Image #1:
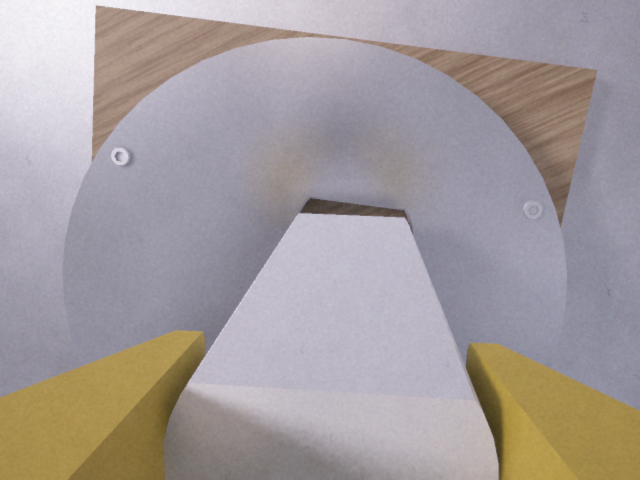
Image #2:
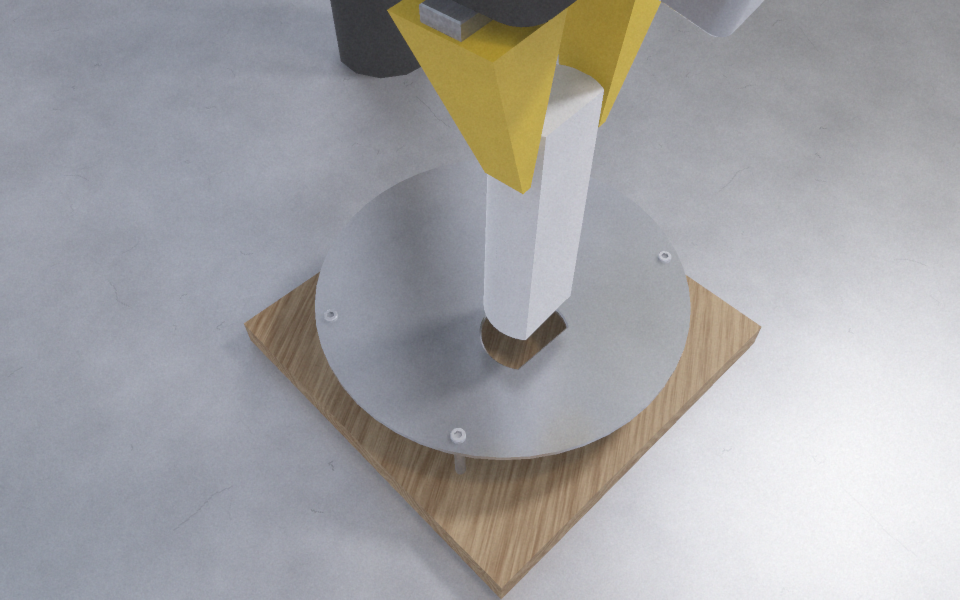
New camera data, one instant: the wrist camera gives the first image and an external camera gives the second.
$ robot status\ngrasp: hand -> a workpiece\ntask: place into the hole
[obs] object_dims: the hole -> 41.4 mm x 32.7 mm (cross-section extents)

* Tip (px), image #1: (349,251)
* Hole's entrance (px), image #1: (352,237)
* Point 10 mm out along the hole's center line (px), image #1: (353,243)
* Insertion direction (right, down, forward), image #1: [0.03, -0.24, 0.97]
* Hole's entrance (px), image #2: (524,332)
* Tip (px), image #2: (528,304)
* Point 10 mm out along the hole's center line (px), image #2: (525,320)
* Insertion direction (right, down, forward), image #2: [0.01, 0.61, 0.80]
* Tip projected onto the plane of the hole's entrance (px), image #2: (526,330)
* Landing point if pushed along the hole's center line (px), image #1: (349,236)
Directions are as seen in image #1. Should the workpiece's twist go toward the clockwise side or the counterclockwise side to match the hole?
clockwise
